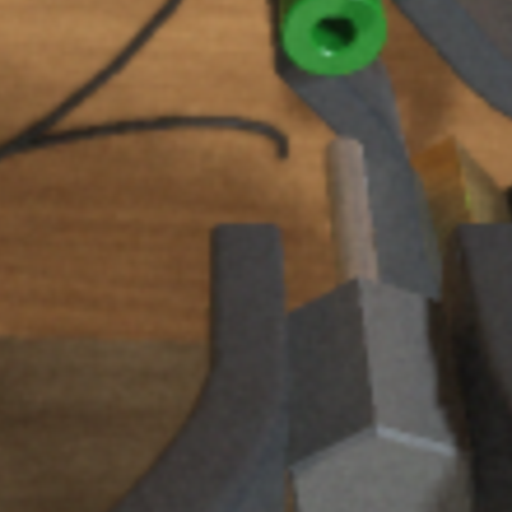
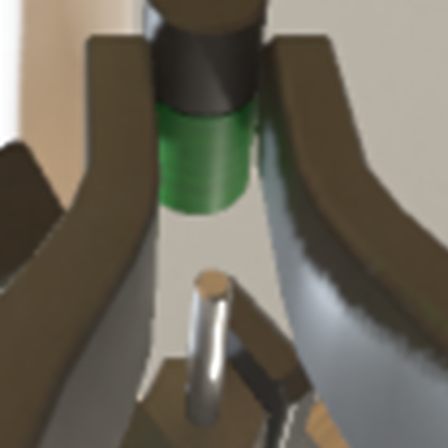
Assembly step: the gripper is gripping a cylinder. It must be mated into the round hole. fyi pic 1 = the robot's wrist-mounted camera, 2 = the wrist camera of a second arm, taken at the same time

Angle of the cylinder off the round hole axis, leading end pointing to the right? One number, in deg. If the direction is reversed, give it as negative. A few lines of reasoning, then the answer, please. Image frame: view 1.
Leading end at (342, 148)
30 mm back along its center line: (369, 382)
If it were straight, that would be at (370, 382)
The difference has a component of 0.1 px to the left
At about 11.49 px/mm, that's 0.1 / 11.49 = 0.0 mm
Its back end leans asin(0.0 / 30) = 0° that way
=> 0

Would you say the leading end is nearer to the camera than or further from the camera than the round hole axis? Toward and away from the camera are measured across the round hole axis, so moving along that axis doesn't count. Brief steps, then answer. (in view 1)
View 1: leading end at (342, 148), round hole at (333, 35)
View 2: leading end at (213, 282), round hole at (193, 170)
Let g be the gap along the axis, d the offset away from view 1's camera, and s the offset to the right in view 1
s ≈ -0.6 mm
In view 1 it looks 12.1 mm out along the axis: 0.6 g + 0.8 d = 12.1
In view 2 it looks 3.2 mm across the axis (right is positive): 0.61 d - 0.79 s = 3.2
Solving: g = 14.2 mm, d = 4.5 mm
=> Further
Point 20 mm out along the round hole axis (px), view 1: (348, 153)
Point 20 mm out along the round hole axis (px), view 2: (184, 285)
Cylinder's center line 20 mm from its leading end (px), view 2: (204, 385)
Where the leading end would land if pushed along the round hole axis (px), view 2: (221, 198)
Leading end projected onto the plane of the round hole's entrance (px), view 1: (332, 67)
